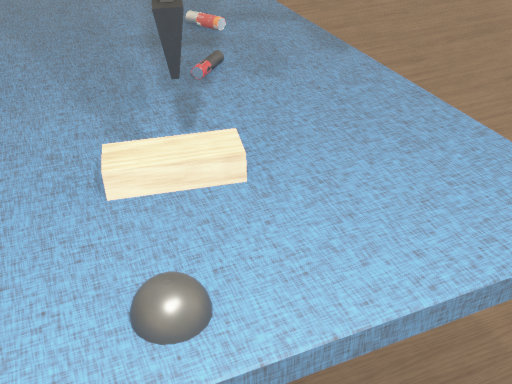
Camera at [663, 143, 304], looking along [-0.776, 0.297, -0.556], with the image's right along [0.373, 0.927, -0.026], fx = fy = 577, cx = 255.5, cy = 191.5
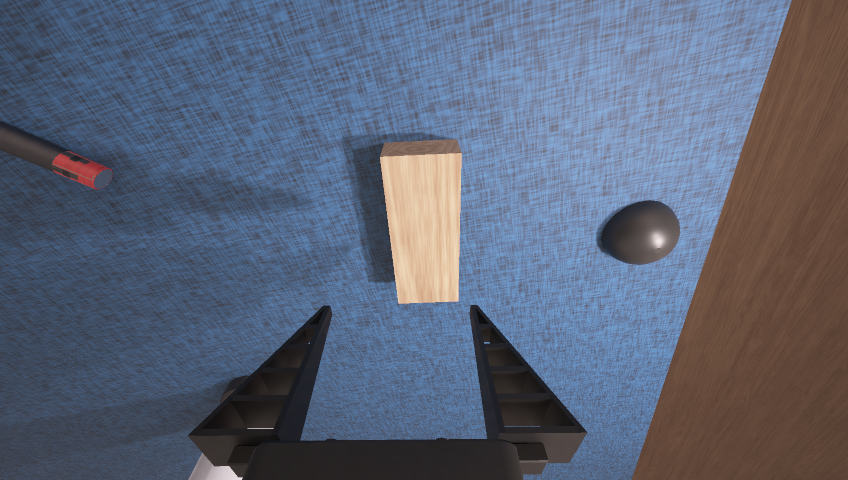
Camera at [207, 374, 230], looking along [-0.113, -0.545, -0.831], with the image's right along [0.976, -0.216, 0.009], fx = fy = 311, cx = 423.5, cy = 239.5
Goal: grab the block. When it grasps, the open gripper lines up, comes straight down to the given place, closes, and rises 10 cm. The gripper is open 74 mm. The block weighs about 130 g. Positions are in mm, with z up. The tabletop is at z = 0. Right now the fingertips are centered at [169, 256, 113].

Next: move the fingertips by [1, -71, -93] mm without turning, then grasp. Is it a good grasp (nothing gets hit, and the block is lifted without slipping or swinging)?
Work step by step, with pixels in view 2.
Open fingertips: [386, 287] and [468, 286]
Their height above the table: 20 mm
Way in: clear.
The fingers overlap it by 12 mm from their tips.
Width at the pads: 53 mm
Once gripped, the pads press on it head-on.
Weight: about 130 g
Center of mass: [424, 229], 59 mm horizontally from the middle of where it's gripped
The pads can hold that.
Answer: Yes

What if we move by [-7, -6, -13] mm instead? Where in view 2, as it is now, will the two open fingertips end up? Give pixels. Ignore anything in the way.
[329, 302] and [456, 301]

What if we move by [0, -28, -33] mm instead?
[358, 301] and [469, 301]
